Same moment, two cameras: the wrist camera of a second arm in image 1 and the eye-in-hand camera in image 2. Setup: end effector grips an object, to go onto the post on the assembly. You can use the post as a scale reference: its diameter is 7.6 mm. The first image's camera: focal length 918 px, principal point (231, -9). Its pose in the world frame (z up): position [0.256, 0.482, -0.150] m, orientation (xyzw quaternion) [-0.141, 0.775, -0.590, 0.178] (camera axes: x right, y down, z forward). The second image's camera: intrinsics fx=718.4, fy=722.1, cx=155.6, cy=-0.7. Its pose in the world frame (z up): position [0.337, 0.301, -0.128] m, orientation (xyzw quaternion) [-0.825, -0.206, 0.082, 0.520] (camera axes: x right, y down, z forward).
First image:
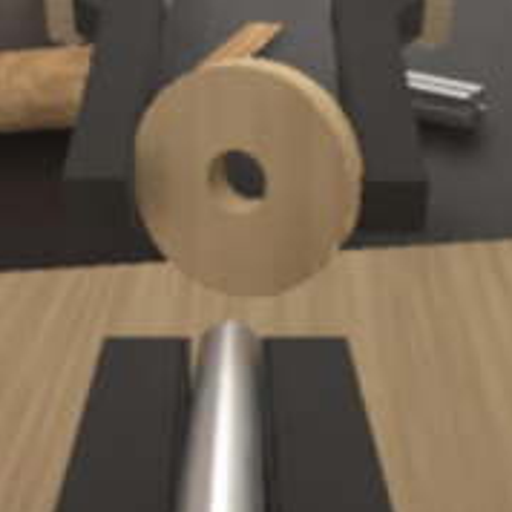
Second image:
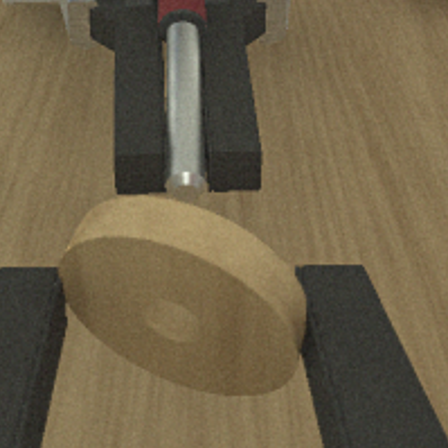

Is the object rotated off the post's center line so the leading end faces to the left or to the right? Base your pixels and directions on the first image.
left
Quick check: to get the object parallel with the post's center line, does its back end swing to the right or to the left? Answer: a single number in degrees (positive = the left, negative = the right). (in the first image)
20
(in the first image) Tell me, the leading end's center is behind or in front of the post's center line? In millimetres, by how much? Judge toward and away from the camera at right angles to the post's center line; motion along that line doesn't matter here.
in front, 12.6 mm
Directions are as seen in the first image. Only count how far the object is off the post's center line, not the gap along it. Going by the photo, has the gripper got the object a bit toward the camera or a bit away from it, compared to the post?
A bit toward the camera, 12.6 mm.
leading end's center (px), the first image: (236, 181)
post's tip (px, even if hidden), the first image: (229, 345)
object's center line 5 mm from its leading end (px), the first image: (247, 172)
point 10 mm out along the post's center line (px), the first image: (231, 310)
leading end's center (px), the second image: (187, 278)
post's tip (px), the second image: (186, 192)
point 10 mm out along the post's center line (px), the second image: (187, 239)
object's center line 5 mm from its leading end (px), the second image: (176, 309)
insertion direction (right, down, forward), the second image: [0.01, -0.59, 0.81]
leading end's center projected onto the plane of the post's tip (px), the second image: (184, 144)
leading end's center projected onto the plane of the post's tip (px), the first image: (231, 242)
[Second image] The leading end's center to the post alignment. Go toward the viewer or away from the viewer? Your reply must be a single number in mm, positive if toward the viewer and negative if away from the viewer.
-12.6
